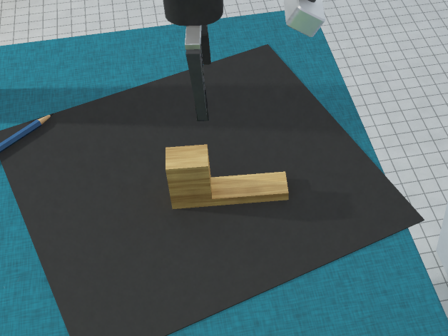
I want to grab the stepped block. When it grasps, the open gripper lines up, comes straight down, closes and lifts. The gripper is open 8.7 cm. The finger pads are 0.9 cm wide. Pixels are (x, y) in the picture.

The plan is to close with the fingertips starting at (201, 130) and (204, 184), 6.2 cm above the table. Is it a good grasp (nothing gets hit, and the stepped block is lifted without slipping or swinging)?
Yes
